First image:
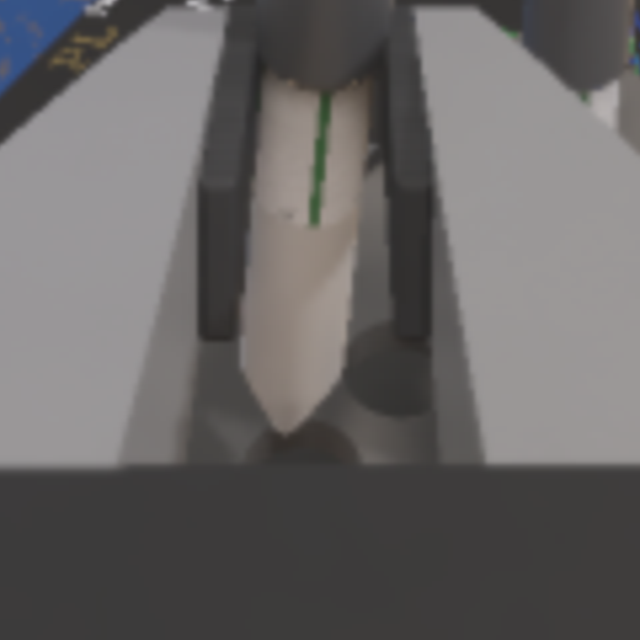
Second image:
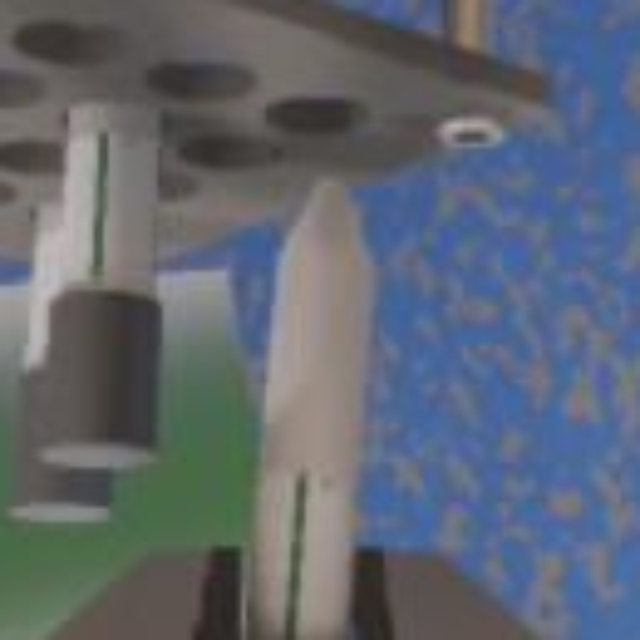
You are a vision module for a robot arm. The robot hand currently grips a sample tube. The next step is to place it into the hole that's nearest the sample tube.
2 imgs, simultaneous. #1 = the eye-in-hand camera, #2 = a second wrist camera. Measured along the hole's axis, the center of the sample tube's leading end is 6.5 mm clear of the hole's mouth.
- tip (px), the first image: (285, 422)
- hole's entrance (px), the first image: (301, 471)
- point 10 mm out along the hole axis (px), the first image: (301, 387)
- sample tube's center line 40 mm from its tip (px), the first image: (319, 55)
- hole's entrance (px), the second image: (317, 115)
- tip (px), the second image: (331, 180)
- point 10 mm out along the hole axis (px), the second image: (317, 219)
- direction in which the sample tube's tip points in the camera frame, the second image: [0.07, -0.89, 0.44]
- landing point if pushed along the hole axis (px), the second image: (331, 113)
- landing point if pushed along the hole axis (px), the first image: (286, 476)
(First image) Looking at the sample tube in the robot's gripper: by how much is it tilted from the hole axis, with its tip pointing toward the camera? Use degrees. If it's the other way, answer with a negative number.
-1
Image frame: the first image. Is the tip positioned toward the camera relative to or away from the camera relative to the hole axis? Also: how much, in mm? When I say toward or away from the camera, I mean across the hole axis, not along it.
toward, 0.4 mm
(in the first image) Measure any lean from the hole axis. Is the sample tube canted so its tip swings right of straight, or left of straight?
Left
